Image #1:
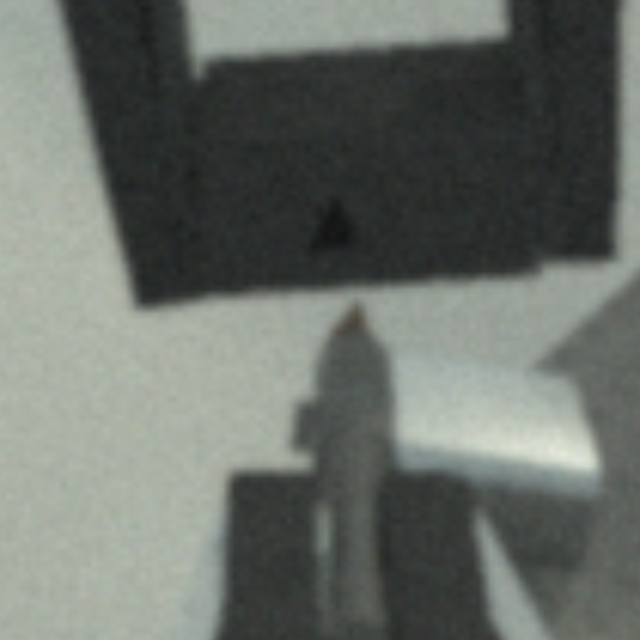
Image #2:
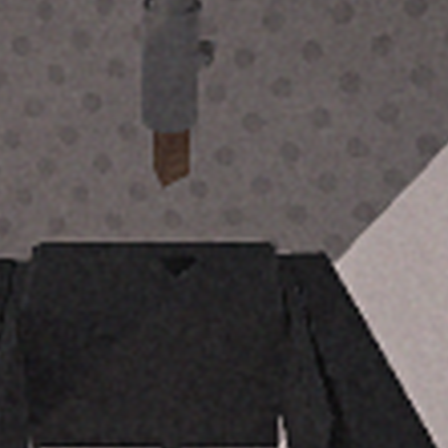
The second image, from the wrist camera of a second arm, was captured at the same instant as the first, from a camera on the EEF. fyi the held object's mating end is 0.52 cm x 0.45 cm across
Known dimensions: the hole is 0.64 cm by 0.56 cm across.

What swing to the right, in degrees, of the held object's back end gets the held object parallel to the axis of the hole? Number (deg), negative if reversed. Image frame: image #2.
-2
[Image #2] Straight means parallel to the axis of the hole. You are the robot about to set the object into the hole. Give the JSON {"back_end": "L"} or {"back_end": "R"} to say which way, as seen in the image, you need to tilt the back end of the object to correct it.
{"back_end": "L"}
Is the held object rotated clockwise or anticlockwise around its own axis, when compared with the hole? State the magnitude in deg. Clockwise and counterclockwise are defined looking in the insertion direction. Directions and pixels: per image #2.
Hard to tell from this view: somewhere between 27° clockwise and 2° anticlockwise. I'd look again from closer, or from another side.
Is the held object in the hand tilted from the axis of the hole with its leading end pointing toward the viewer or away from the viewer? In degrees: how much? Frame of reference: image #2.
Away, 1°
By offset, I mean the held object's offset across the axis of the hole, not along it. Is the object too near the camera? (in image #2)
No
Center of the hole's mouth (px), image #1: (336, 231)
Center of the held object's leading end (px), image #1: (353, 325)
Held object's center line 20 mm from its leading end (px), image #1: (354, 438)
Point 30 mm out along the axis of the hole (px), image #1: (346, 389)
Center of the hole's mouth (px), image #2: (177, 263)
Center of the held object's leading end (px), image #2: (168, 177)
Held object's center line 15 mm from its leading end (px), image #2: (170, 78)
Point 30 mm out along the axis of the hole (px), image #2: (174, 63)
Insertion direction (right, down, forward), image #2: [0.03, 0.88, 0.47]
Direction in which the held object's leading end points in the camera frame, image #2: [-0.01, 0.87, 0.49]
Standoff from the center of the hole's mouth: 11 mm
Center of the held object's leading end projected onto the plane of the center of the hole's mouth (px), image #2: (169, 247)
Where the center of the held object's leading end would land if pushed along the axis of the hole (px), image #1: (349, 269)
